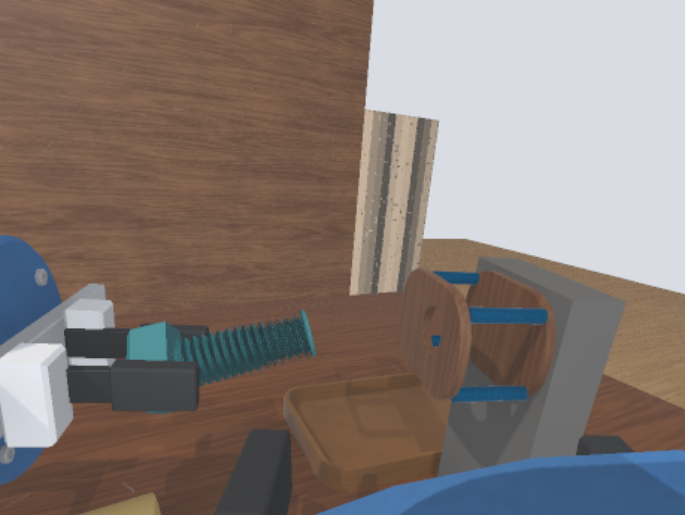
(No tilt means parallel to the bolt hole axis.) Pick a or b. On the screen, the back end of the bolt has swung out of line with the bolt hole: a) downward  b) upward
a

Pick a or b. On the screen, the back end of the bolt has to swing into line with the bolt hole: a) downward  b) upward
b

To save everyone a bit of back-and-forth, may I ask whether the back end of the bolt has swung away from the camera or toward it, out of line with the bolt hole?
Away

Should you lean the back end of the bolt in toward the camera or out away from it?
toward

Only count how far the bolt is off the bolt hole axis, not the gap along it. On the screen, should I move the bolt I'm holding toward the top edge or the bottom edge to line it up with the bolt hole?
top

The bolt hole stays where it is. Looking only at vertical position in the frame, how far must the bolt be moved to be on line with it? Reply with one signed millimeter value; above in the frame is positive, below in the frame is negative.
+2 mm

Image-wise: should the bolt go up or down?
Up

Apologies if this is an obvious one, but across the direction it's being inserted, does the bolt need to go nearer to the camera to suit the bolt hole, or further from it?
further

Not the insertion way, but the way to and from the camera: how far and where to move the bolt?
5 mm farther from the camera

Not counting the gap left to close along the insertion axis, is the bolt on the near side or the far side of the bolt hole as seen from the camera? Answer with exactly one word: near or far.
near
